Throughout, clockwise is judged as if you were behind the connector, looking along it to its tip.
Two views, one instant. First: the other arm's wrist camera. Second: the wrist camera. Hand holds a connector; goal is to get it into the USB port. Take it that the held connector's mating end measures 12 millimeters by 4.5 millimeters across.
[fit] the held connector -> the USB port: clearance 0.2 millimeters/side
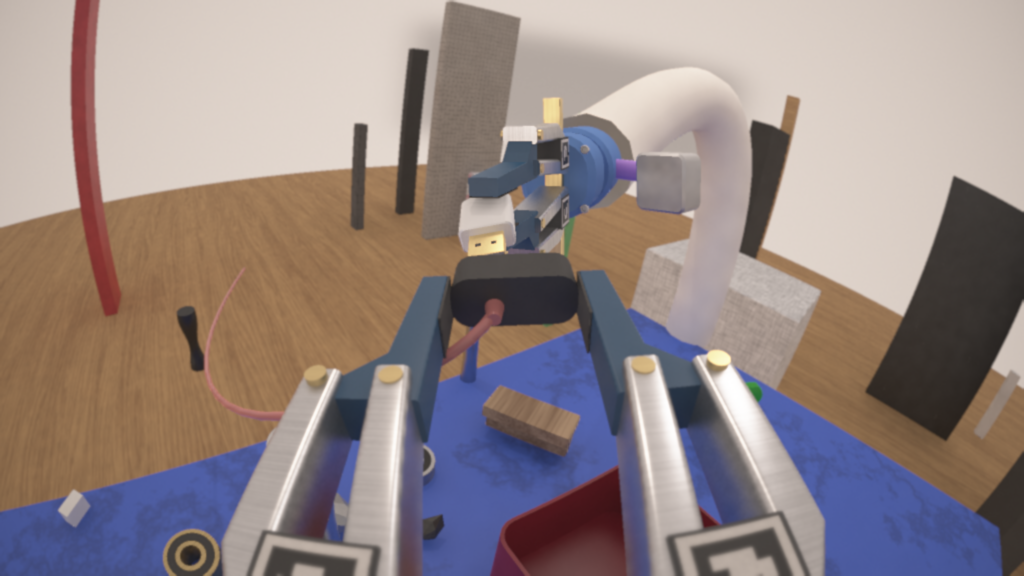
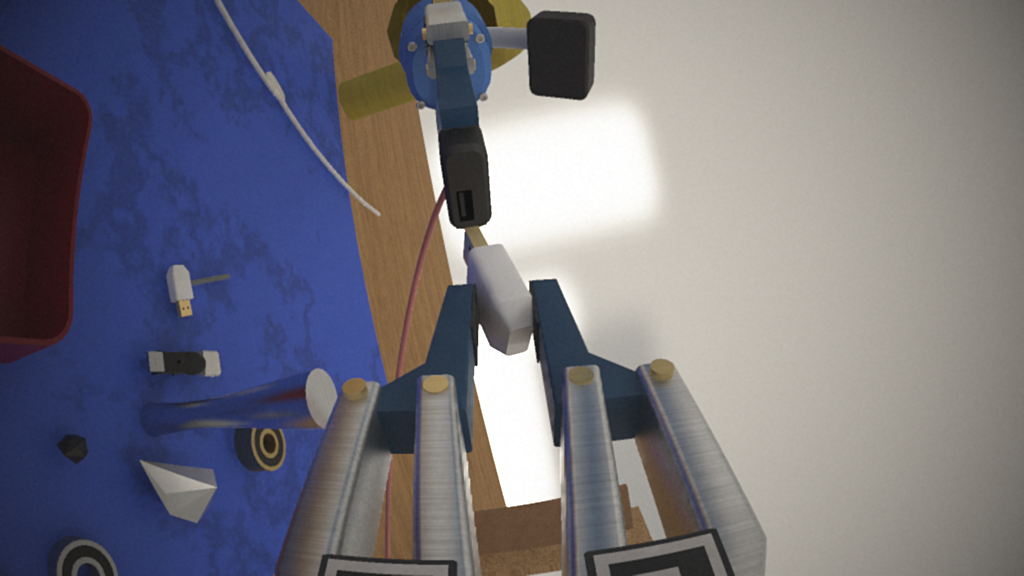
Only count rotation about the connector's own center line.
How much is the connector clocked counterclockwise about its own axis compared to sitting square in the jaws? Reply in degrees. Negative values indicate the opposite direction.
-8.8
